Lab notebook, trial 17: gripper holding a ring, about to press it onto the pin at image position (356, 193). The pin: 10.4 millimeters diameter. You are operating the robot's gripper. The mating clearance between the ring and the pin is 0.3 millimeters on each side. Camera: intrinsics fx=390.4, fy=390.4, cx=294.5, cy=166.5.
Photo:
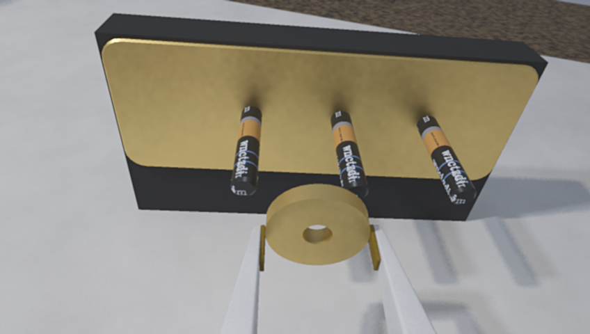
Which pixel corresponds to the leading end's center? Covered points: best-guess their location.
[316, 219]
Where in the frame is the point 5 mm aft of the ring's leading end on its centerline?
[317, 230]
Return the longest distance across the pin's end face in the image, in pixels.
20
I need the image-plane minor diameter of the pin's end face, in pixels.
14
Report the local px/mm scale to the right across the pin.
2.5
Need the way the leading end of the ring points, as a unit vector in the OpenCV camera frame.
[0.01, -0.66, 0.75]
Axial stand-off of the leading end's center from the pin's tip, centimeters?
1.14 cm
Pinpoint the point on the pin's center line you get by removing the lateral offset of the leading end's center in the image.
[360, 213]
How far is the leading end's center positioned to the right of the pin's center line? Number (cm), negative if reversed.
-1.68
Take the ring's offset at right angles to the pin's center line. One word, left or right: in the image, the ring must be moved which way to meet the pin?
right
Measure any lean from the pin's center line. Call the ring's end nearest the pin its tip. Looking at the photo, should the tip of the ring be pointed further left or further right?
It should be pointed further left.
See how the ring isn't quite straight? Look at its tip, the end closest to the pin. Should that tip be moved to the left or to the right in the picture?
Left
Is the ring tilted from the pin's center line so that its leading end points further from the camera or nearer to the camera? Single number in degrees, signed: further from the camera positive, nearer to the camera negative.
-1
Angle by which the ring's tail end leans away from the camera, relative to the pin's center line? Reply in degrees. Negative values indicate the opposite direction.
1
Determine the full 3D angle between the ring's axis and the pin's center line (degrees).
3
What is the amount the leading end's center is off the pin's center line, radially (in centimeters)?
1.68
